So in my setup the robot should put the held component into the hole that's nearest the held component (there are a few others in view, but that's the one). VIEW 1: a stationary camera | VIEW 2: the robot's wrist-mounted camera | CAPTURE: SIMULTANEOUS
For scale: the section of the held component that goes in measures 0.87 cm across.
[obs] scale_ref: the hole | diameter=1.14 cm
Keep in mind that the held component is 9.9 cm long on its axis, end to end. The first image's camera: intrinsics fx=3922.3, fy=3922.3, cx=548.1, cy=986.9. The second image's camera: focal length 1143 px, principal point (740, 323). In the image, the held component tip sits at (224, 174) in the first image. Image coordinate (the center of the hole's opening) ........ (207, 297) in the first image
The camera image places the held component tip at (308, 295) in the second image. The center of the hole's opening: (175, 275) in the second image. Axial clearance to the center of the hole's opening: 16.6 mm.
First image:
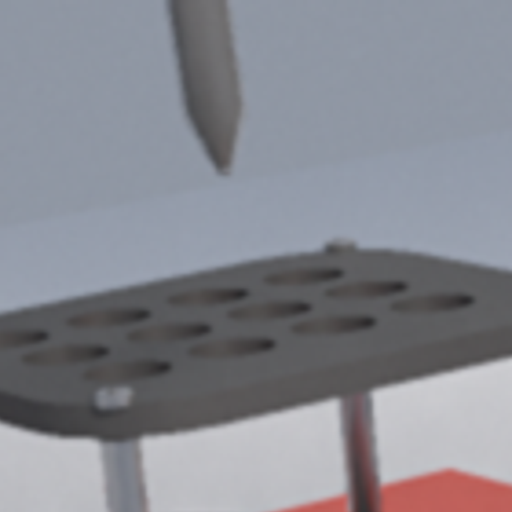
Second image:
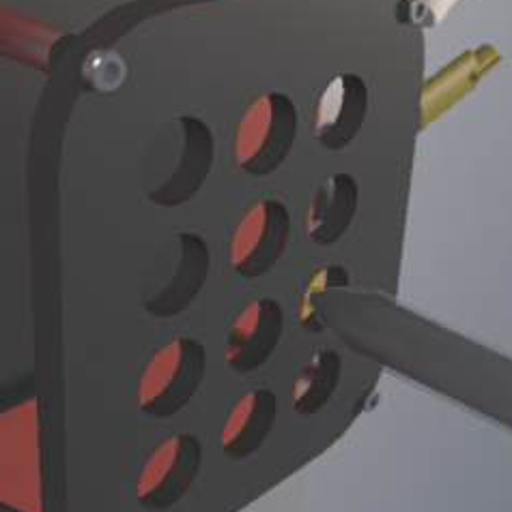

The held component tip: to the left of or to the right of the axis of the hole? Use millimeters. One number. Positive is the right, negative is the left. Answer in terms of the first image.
4
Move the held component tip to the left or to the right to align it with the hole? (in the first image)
left
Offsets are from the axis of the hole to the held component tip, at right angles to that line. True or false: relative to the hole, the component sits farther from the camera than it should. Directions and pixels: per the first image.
False
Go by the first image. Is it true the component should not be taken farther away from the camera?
No
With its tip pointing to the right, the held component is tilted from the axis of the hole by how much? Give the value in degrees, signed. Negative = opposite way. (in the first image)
3
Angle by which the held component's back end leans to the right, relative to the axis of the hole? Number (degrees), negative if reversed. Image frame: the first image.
-3
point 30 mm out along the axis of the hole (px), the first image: (183, 72)
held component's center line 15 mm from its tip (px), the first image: (207, 60)
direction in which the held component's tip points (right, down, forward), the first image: [0.13, 0.92, 0.37]
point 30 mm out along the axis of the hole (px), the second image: (377, 361)
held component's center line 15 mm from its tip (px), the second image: (407, 343)
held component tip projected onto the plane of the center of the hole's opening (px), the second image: (200, 250)
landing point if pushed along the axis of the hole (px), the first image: (237, 297)
